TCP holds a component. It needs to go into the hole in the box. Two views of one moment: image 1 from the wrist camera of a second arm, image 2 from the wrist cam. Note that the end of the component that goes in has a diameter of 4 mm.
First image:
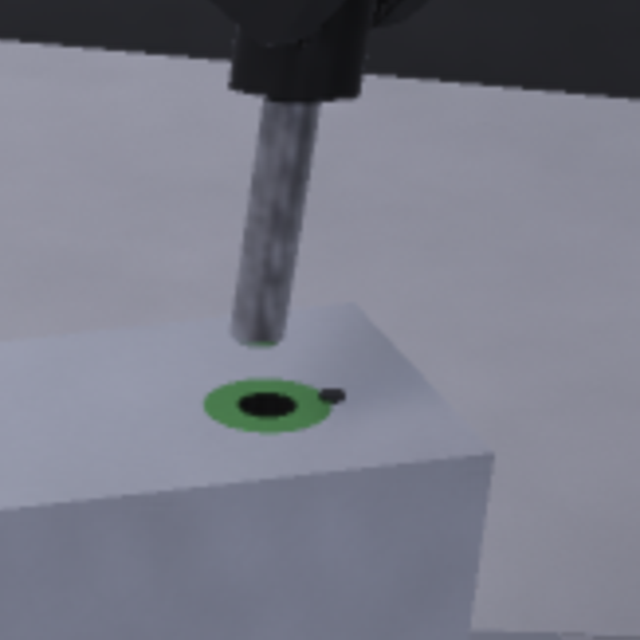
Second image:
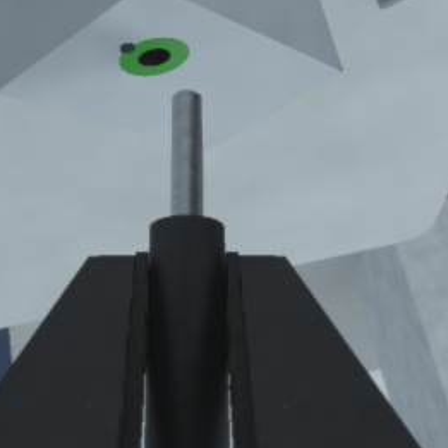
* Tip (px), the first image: (255, 343)
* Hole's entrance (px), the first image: (266, 405)
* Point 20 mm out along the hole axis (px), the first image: (285, 149)
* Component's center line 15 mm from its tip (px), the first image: (286, 135)
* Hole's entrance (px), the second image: (154, 57)
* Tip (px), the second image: (187, 94)
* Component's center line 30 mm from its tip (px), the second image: (187, 332)
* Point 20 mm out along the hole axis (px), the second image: (182, 196)
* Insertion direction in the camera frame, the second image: [-0.19, -0.82, 0.54]
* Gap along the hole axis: 6.4 mm
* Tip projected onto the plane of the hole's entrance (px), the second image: (177, 52)
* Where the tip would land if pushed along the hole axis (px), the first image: (250, 422)
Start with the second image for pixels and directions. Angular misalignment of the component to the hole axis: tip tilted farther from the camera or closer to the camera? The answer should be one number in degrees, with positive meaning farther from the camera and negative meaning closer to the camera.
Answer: +1
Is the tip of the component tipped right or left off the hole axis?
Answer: Right
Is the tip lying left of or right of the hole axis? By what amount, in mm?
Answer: Right, 3.2 mm
